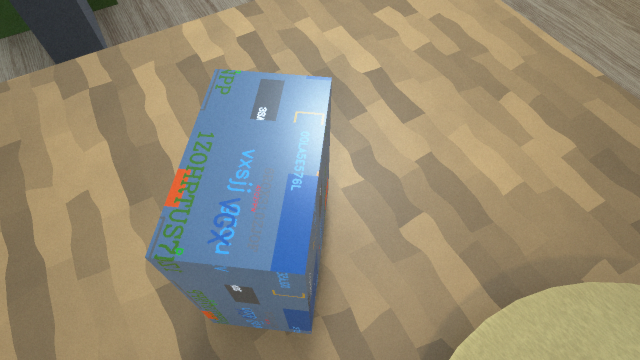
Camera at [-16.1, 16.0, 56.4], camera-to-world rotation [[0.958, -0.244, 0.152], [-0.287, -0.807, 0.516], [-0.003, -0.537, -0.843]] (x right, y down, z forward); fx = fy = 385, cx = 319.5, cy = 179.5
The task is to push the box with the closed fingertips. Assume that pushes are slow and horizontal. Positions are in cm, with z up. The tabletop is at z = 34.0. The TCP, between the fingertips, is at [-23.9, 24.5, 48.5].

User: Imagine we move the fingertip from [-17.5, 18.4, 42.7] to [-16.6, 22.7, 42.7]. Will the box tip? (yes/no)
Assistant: no

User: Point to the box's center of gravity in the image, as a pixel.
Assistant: [267, 211]
